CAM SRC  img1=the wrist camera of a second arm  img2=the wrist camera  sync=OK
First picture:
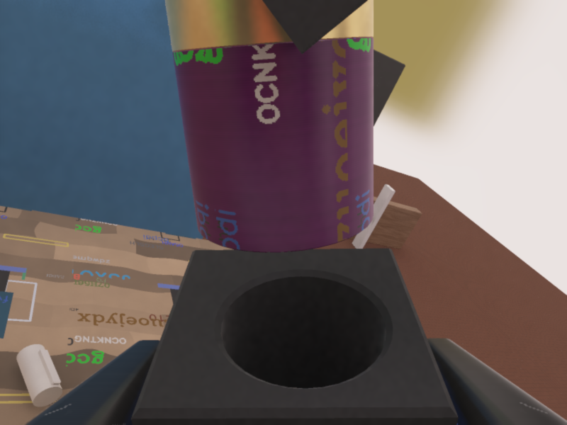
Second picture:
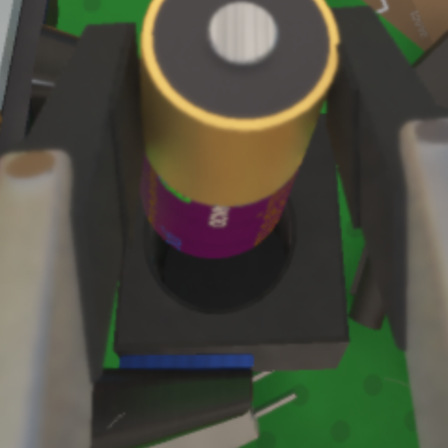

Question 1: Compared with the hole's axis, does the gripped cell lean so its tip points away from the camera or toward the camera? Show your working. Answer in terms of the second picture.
Tip at (214, 182)
50 mm back along its center line: (242, 35)
If it were straight, that would be at (197, 53)
The difference has a component of 11.7 px away from the camera
At about 6.95 px/mm, that's 11.7 / 6.95 = 1.7 mm
Its tail end leans asin(1.7 / 50) = 2° that way, so its tip points toward the camera
Answer: Toward
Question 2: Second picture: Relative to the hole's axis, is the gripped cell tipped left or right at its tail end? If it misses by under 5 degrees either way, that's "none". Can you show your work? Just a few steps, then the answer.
Tip at (214, 182)
50 mm back along its center line: (242, 35)
If it were straight, that would be at (197, 53)
The difference has a component of 47.4 px right
At about 7.78 px/mm, that's 47.4 / 7.78 = 6.1 mm
Its tail end leans asin(6.1 / 50) = 7° that way, so its tip points left
Answer: Right
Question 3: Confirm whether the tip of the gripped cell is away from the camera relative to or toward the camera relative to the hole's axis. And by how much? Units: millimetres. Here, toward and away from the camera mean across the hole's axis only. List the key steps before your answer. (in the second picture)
The second picture: tip at (214, 182), hole at (220, 229)
The first picture: tip at (285, 217), hole at (302, 318)
Let g be the gap along the axis, d the offset away from the second picture's camera, and s the offset to the right in the second picture
s ≈ 0.2 mm
In the second picture it looks 7.8 mm out along the axis: 0.27 g + 0.96 d = 7.8
In the first picture it looks 14.8 mm out along the axis: 0.77 g - 0.12 d + 0.63 s = 14.8
Solving: g = 19.5 mm, d = 2.6 mm
Answer: Away, 2.6 mm
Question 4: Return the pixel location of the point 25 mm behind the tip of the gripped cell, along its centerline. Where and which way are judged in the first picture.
(272, 39)
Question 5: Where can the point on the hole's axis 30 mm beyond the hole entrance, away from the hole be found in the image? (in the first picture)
(303, 149)
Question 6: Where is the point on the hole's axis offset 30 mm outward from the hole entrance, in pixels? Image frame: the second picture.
(212, 177)
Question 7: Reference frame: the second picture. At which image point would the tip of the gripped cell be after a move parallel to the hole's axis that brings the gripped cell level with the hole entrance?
(219, 215)
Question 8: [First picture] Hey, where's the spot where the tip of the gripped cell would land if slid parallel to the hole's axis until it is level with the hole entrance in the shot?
(287, 319)
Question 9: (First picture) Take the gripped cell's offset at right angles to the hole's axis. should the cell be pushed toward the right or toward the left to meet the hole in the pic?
toward the right
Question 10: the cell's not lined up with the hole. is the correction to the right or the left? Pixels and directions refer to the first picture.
to the right
